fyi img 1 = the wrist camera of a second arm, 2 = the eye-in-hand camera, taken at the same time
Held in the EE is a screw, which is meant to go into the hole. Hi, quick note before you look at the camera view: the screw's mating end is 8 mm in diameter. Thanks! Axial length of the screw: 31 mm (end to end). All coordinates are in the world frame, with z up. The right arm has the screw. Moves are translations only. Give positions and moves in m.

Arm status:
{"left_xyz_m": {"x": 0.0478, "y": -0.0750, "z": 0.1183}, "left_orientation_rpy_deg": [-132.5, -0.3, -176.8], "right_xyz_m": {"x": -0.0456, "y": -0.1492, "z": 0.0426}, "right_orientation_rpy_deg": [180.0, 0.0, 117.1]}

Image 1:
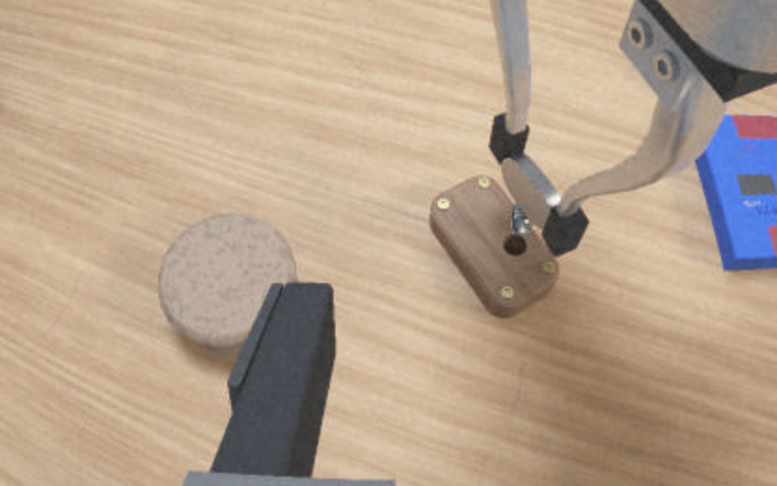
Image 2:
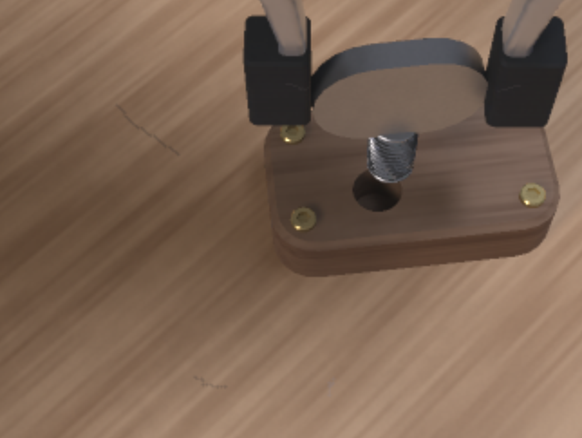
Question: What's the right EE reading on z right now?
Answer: 0.0426 m
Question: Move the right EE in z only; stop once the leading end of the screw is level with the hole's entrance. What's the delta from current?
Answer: {"x": 0.0000, "y": 0.0000, "z": -0.0114}
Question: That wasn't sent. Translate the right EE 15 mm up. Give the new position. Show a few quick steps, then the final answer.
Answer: Now at {"x": -0.0456, "y": -0.1492, "z": 0.0426}
Move by {"x": 0.0000, "y": 0.0000, "z": 0.0150}
x: -0.0456 + 0.0000 = -0.0456
y: -0.1492 + 0.0000 = -0.1492
z: 0.0426 + 0.0150 = 0.0576
So: {"x": -0.0456, "y": -0.1492, "z": 0.0576}
